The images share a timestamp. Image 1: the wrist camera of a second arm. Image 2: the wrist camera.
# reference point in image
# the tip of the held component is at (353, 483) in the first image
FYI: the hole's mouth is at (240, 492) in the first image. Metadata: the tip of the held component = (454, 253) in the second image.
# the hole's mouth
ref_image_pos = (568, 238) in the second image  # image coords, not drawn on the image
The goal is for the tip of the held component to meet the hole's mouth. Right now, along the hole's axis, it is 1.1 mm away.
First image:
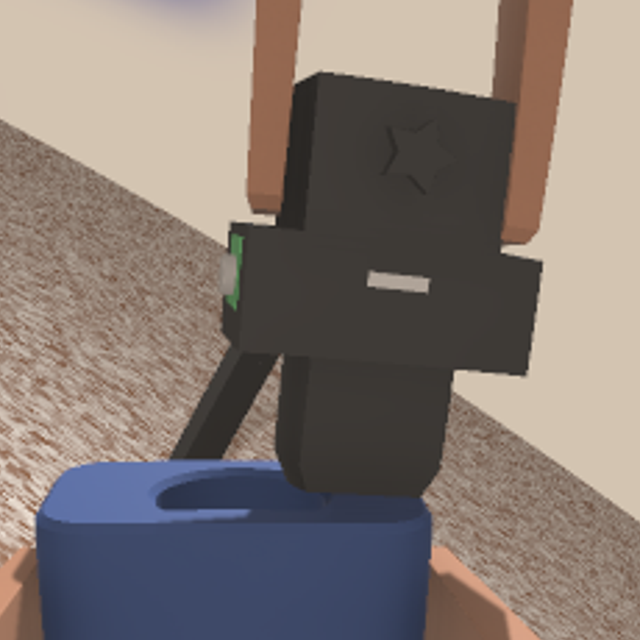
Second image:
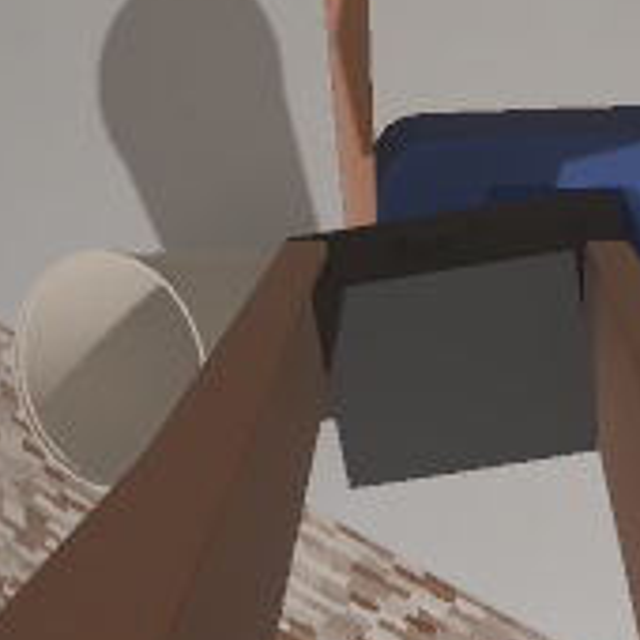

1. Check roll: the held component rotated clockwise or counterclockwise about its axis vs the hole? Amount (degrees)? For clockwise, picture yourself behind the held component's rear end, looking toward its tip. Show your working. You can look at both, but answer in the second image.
Across its tip, its midline runs from (384, 264) to (524, 242)
Matched to the hole, that would run from (383, 255) to (525, 251)
So it's rolled about 7° counterclockwise
Answer: Counterclockwise, 7°
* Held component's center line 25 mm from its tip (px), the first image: (375, 300)
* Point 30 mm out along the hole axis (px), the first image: (240, 269)
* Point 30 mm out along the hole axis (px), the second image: (614, 290)
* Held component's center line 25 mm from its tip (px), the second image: (456, 300)
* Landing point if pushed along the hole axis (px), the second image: (453, 251)
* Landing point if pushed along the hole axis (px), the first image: (353, 490)
